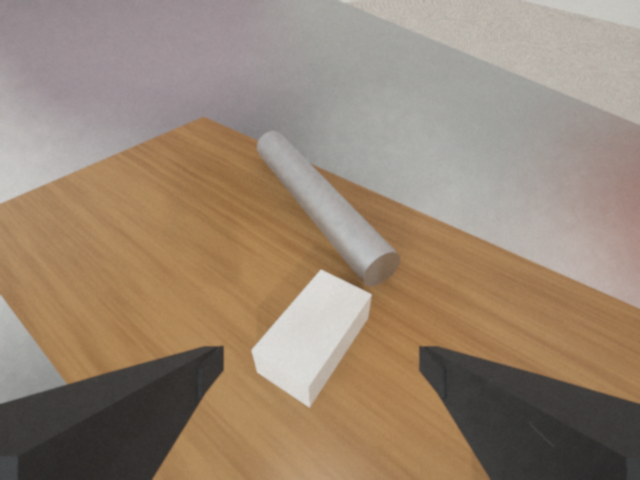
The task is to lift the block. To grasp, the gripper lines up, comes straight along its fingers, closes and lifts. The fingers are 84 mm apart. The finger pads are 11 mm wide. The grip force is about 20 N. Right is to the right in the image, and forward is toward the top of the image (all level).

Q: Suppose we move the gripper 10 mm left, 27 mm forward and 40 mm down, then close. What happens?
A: It's held firmly, and lifts cleanly.

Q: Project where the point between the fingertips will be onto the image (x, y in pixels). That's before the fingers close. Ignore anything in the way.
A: (303, 349)

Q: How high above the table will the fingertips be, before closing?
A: 12 mm
